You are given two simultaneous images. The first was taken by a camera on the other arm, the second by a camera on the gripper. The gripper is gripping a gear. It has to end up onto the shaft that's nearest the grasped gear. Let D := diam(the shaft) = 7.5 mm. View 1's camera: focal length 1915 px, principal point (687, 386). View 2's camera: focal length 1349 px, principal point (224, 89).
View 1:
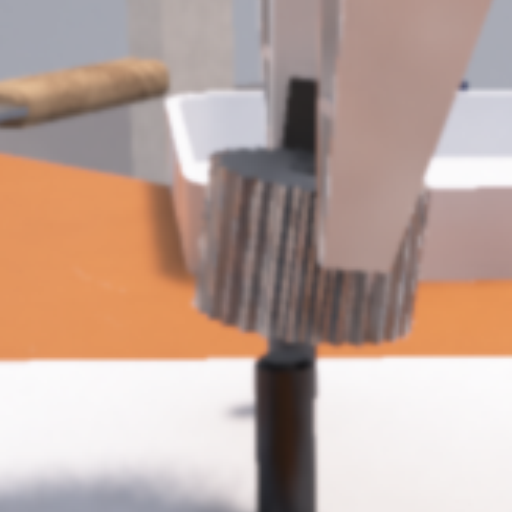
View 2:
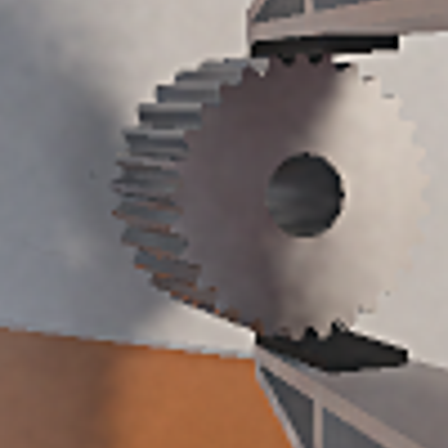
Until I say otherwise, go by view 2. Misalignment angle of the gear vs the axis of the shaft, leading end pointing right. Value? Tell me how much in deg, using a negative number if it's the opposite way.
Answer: -7
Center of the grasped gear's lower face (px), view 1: (303, 315)
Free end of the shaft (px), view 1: (284, 356)
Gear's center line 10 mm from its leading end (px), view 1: (313, 235)
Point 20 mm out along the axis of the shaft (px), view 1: (281, 194)
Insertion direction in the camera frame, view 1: [-0.04, 0.96, 0.28]
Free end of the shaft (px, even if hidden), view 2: (197, 182)
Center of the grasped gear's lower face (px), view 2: (232, 185)
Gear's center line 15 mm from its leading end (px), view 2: (292, 193)
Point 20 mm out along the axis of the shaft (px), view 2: (247, 186)
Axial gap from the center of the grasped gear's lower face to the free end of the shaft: 5.2 mm
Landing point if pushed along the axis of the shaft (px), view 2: (219, 184)
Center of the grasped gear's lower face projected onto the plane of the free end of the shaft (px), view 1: (304, 356)
